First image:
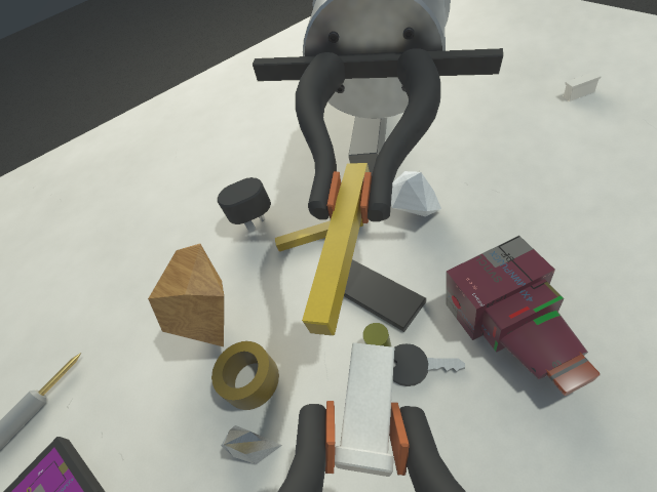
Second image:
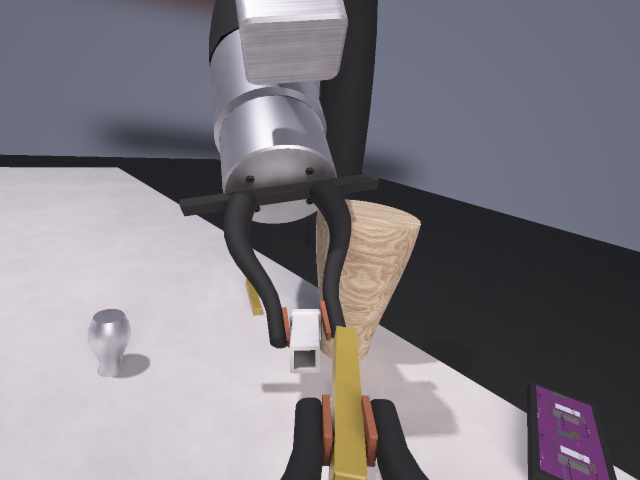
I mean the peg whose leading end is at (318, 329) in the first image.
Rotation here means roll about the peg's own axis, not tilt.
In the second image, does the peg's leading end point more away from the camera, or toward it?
away
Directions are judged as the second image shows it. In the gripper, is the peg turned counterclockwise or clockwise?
clockwise
